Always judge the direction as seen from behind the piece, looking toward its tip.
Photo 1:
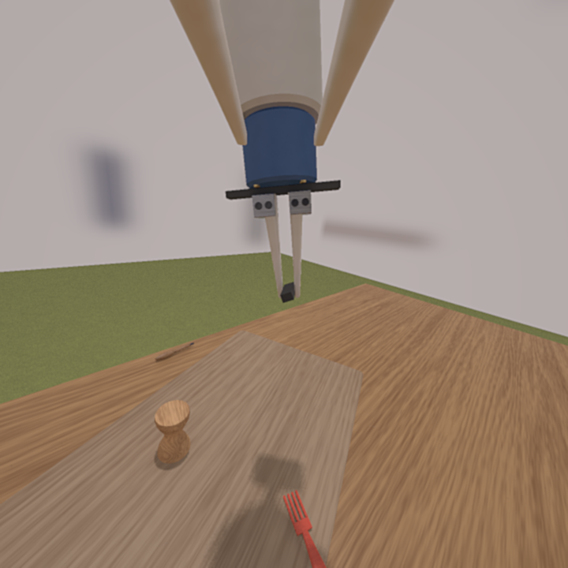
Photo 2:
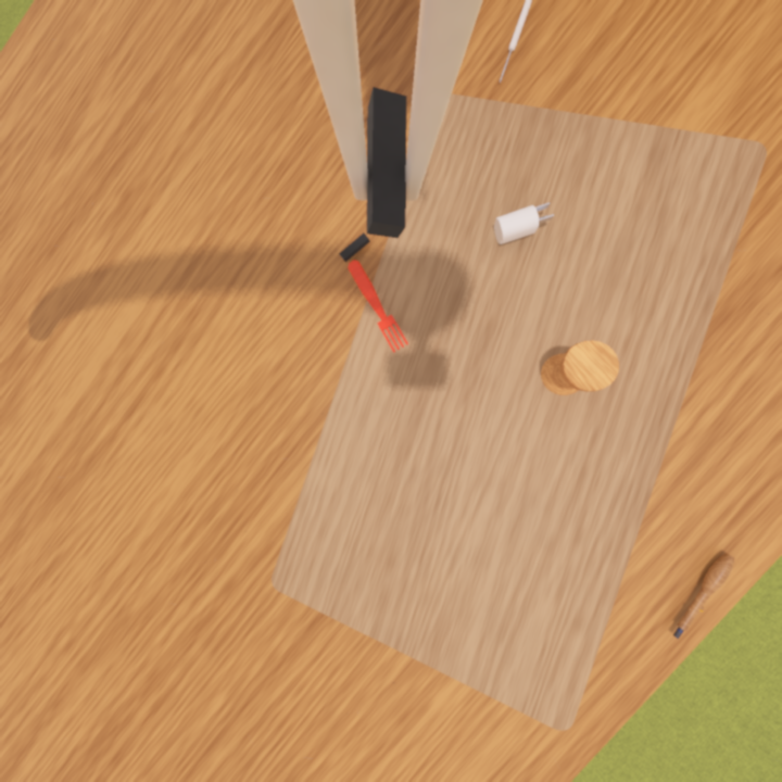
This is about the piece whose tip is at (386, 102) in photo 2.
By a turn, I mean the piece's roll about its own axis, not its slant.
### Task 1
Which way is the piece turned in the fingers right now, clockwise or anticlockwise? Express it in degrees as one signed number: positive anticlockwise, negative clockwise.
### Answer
-15
